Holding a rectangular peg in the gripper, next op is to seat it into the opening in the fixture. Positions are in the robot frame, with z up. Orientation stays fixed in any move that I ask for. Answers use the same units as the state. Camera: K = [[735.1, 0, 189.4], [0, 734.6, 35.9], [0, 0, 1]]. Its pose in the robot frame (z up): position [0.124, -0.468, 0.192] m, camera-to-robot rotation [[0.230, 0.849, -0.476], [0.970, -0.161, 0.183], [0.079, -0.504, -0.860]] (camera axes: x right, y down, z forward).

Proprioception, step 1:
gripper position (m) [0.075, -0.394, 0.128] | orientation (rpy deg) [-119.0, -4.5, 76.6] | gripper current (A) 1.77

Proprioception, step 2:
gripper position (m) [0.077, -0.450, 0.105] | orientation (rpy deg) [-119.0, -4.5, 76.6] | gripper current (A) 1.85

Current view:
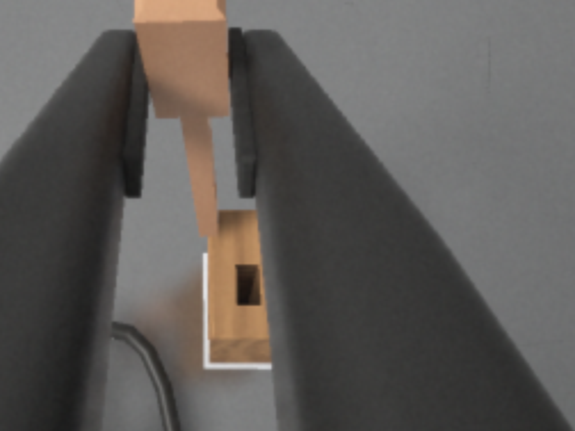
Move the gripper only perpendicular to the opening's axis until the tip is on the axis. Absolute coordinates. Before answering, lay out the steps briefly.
Now at [0.077, -0.450, 0.105]
Move by [0.014, 0.005, 0.001]
x: 0.077 + 0.014 = 0.091
y: -0.450 + 0.005 = -0.445
z: 0.105 + 0.001 = 0.106
Final answer: [0.091, -0.445, 0.106]
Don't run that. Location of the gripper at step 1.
[0.075, -0.394, 0.128]
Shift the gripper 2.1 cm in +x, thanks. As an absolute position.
[0.098, -0.450, 0.105]
